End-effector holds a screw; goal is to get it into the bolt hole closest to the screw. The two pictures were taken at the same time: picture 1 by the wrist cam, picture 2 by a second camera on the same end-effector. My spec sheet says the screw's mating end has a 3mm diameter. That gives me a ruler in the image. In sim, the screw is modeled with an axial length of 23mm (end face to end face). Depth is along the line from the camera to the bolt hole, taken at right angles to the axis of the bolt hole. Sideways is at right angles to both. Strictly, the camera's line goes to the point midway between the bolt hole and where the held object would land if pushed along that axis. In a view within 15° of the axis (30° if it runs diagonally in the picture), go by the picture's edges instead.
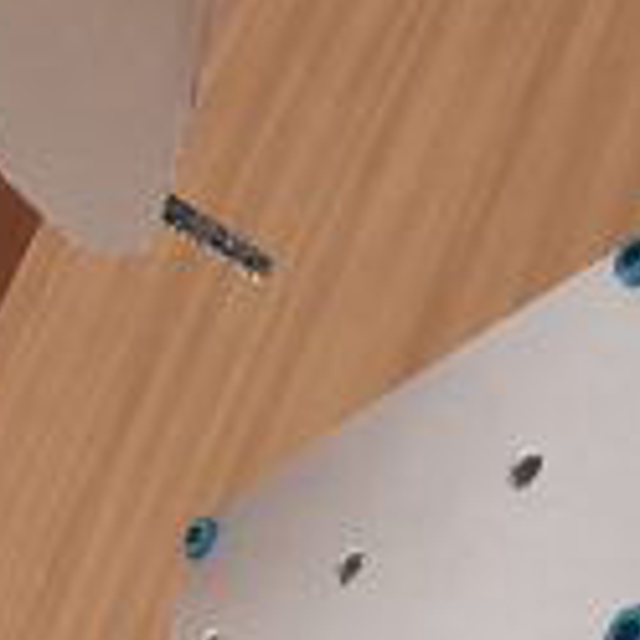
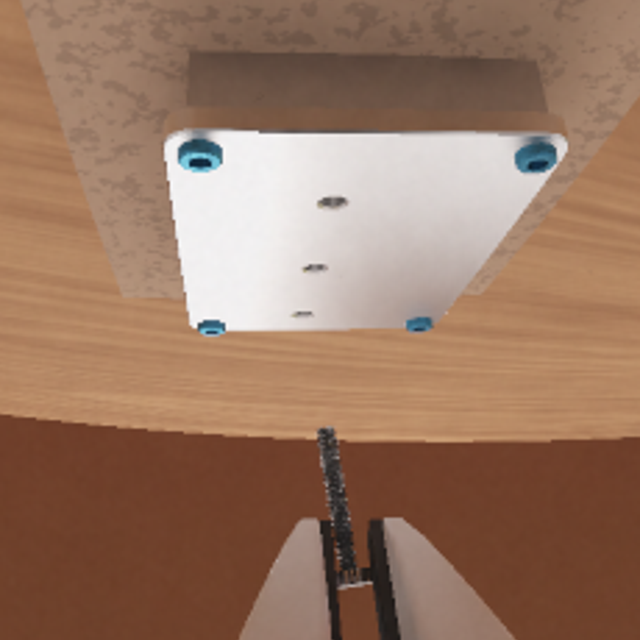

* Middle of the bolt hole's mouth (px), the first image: (524, 468)
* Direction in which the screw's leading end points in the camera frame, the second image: [-0.14, -0.82, 0.55]
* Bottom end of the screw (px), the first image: (264, 270)
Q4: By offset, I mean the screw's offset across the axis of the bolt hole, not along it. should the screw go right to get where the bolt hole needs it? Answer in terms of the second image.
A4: yes
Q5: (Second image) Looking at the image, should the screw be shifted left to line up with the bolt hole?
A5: No
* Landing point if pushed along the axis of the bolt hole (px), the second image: (315, 201)
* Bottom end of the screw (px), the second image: (325, 428)
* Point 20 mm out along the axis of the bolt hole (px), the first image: (386, 378)
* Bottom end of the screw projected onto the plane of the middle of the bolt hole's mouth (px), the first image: (531, 444)
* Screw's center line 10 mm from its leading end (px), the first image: (187, 221)
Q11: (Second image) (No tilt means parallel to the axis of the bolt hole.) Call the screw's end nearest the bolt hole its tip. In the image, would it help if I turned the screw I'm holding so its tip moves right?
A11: Yes
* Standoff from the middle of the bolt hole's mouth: 36.9 mm
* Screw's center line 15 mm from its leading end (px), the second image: (342, 528)
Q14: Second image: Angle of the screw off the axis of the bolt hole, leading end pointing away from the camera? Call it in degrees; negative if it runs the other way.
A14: 5.0
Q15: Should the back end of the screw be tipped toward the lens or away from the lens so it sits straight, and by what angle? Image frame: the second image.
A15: Away from the lens, 5.0°
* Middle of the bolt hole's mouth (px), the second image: (332, 203)
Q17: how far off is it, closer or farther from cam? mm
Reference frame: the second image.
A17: closer, 1.2 mm
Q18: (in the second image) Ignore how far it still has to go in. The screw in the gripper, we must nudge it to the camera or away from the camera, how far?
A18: Away from the camera, 1.2 mm.
